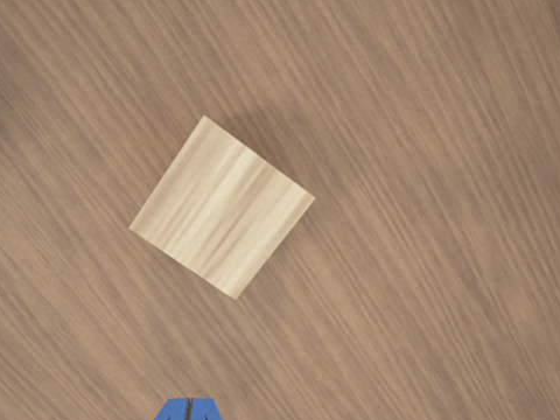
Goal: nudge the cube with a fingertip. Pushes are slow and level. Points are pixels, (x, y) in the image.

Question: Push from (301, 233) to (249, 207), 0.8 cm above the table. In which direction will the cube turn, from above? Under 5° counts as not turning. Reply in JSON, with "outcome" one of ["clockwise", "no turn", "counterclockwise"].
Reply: {"outcome": "no turn"}
